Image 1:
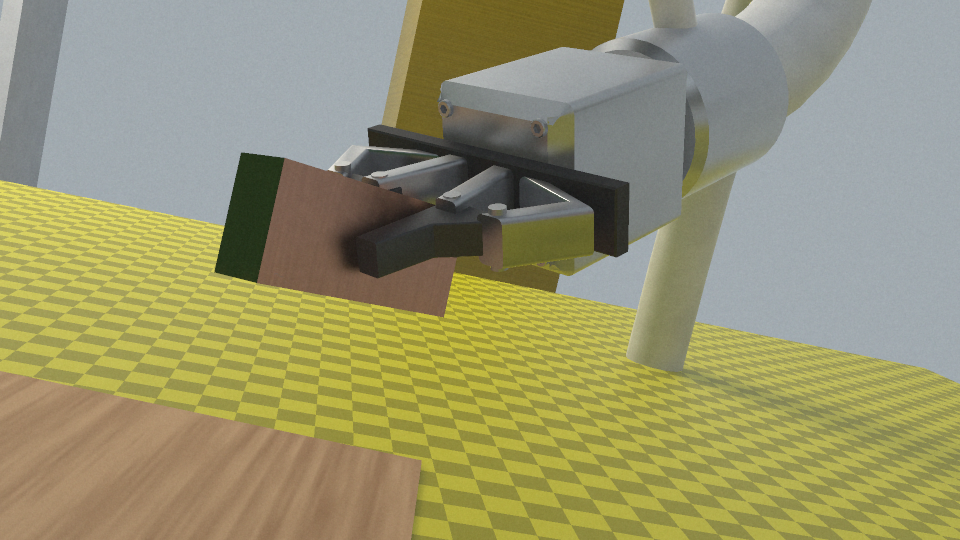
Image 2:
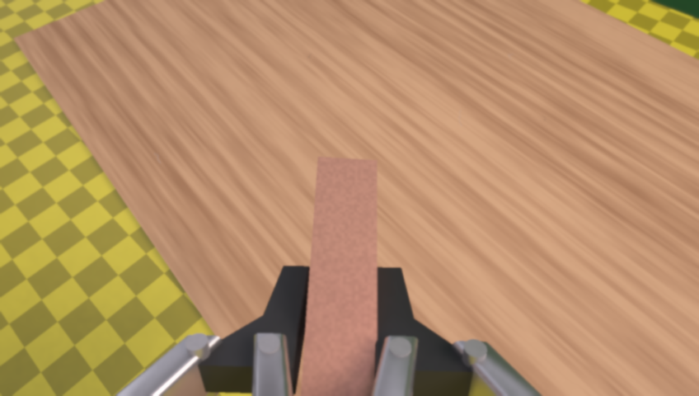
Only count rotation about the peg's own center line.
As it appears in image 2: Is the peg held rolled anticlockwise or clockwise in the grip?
Clockwise

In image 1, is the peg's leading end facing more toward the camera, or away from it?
Toward

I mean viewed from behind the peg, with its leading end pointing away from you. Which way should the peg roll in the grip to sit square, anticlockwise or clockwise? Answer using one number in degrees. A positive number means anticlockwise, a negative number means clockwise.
6

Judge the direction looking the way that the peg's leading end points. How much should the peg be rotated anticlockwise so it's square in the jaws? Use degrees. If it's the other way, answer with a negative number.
6

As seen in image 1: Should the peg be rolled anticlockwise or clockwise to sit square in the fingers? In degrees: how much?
Clockwise, 6 degrees
